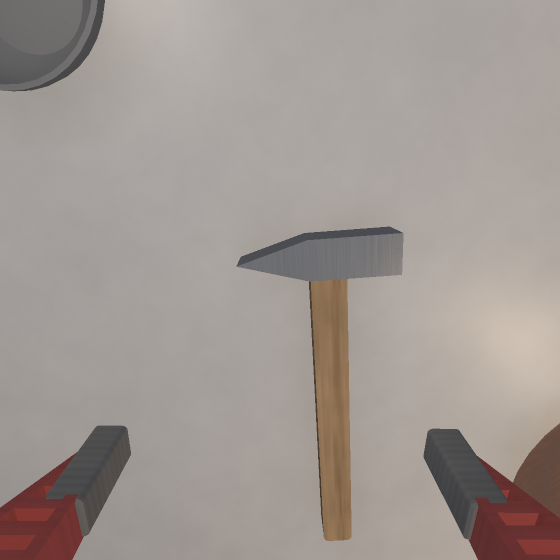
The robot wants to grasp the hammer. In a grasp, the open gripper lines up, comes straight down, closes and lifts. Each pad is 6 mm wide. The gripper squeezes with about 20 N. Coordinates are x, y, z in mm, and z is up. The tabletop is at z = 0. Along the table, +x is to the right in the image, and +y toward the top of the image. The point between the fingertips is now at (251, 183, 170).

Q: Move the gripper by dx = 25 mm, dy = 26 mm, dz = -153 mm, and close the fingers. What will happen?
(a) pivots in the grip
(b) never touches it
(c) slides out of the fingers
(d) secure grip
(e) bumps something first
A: e

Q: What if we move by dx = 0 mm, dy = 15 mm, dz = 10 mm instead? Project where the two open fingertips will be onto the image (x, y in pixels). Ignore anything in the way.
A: (100, 417) and (453, 420)

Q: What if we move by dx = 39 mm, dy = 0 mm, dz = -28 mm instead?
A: (287, 375) and (510, 377)

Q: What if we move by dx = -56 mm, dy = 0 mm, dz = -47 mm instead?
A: (34, 346) and (225, 348)

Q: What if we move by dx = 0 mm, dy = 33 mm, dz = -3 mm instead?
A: (116, 310) and (437, 314)
